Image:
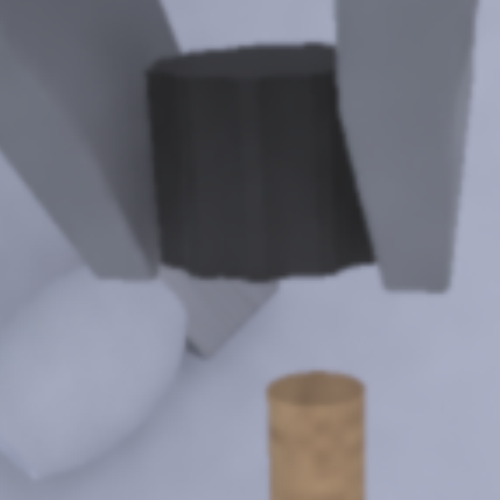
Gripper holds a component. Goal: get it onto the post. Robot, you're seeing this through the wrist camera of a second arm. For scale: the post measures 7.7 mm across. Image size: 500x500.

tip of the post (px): (315, 388)
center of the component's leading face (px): (276, 251)
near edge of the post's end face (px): (316, 406)
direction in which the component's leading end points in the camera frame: [0.05, 0.90, 0.43]
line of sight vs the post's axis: 69°
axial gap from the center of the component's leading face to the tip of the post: 10.7 mm
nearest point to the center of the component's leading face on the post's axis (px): (313, 253)
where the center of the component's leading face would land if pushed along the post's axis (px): (280, 386)

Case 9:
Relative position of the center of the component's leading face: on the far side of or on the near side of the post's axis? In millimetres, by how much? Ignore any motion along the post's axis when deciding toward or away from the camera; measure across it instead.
far side, 0.7 mm

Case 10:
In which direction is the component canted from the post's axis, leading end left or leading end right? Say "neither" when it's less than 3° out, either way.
neither

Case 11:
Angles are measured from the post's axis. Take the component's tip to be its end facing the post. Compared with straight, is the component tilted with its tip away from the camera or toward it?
It's tilted with its tip toward the camera.

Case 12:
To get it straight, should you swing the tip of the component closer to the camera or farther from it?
farther
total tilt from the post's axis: 3°
